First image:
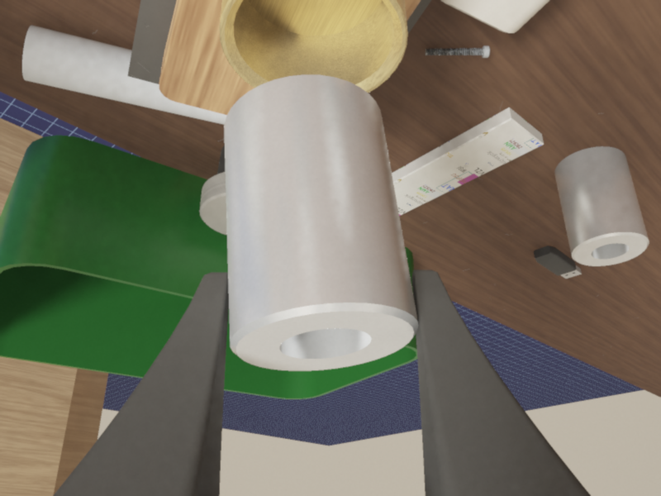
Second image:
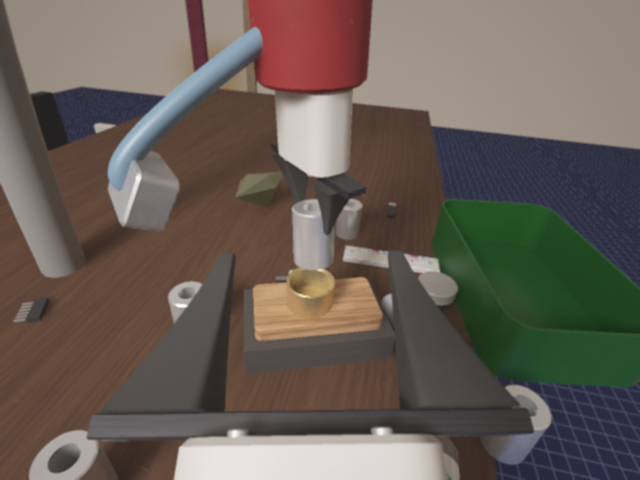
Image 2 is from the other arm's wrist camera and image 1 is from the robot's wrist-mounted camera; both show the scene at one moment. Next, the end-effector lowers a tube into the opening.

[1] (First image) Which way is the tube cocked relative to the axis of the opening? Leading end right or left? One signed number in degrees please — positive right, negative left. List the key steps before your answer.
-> Leading end at (303, 131)
50 mm back along its center line: (325, 339)
If it were straight, that would be at (299, 340)
The difference has a component of 25.3 px right
At about 5.22 px/mm, that's 25.3 / 5.22 = 4.8 mm
Its back end leans asin(4.8 / 50) = 6° that way, so its leading end points left
Answer: -6
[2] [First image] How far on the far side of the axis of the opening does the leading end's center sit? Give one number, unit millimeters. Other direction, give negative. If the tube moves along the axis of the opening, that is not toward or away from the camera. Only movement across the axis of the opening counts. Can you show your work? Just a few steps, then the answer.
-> The first image: leading end at (303, 131), opening at (313, 44)
The second image: leading end at (313, 259), opening at (310, 280)
Let g be the gap along the axis, d the offset away from the first image's camera, and s the offset to the right in the first image
s ≈ -2.1 mm
In the first image it looks 18.9 mm out along the axis: 0.7 g + 0.72 d + 0.01 s = 18.9
In the second image it looks 1.7 mm across the axis (right is positive): 0.85 d - 0.52 s = 1.7
Solving: g = 26.3 mm, d = 0.7 mm
Answer: 0.7
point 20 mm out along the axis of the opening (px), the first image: (313, 107)
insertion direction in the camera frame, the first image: [-0.01, -0.89, 0.46]
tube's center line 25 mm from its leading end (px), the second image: (313, 234)
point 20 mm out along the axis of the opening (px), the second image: (311, 263)
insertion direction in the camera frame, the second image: [-0.06, 0.83, 0.55]
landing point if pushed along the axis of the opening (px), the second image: (312, 281)
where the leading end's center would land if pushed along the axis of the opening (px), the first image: (305, 45)
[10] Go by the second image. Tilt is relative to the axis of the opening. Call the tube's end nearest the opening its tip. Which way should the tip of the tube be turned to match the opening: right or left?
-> Left
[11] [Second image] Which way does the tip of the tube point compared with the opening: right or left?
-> Right
